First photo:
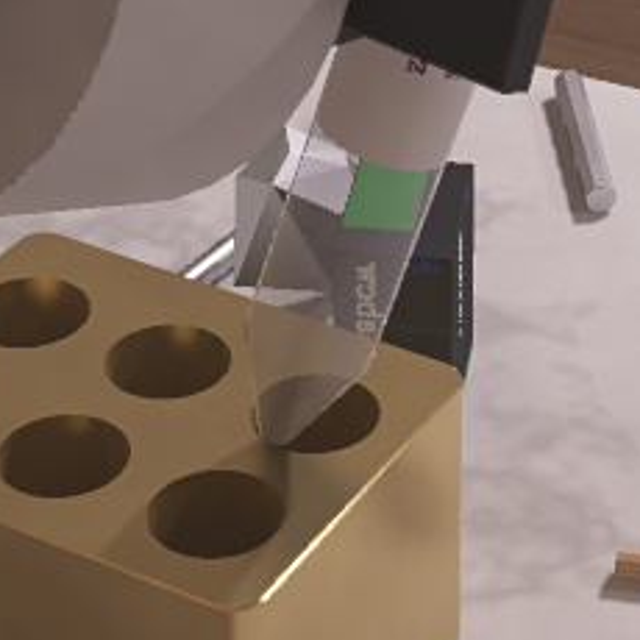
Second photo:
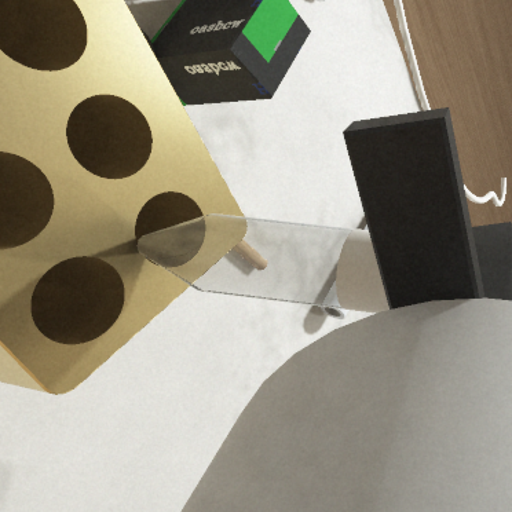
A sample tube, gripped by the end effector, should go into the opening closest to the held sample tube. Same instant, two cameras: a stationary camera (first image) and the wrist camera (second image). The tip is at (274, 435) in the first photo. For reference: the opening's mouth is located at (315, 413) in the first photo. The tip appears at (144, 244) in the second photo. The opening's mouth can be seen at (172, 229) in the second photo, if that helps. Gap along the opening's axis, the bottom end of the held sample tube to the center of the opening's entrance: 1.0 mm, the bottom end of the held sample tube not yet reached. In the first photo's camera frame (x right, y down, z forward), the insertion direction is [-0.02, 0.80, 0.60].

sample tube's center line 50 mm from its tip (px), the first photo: (365, 181)
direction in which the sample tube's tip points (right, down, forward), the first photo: [-0.33, 0.79, 0.52]
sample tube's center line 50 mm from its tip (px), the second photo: (320, 265)
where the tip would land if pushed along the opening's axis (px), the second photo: (141, 244)
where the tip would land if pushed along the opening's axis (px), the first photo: (274, 440)
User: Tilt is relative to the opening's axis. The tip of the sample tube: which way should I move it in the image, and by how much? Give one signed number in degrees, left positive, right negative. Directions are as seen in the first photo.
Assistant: -18.4°
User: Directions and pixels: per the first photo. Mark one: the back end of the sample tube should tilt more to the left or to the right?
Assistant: left
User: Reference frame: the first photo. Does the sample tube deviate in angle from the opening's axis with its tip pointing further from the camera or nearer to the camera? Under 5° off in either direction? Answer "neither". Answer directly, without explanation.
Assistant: neither
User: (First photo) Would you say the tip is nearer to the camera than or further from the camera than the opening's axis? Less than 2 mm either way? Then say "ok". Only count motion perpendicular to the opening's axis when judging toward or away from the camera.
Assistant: nearer
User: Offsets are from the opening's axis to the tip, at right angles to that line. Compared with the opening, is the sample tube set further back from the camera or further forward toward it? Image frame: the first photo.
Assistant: Further forward
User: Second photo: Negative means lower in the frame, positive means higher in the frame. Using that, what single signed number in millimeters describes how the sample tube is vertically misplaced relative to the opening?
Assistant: -5 mm
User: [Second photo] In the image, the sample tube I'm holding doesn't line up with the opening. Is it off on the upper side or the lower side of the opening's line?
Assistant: lower
